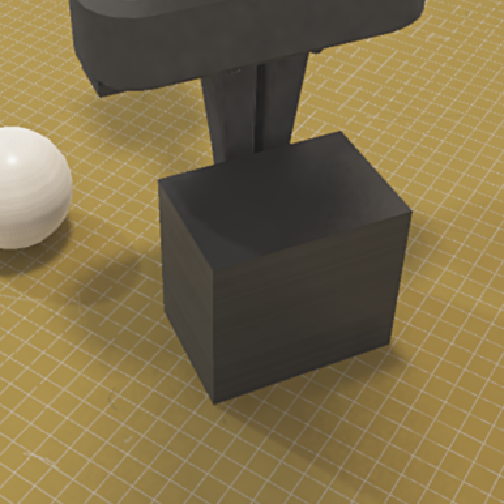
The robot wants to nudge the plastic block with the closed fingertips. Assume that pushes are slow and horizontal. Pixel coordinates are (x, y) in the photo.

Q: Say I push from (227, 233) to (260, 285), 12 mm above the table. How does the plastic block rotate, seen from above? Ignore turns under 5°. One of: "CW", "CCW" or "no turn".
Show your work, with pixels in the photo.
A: In the photo, it goes mostly down.
The center of mass is at (278, 265). Projected to the push's height, it's at (275, 307).
The push's line passes through the center of mass.
Pushing down, through the center of mass, slides it with almost no turn.
Answer: no turn
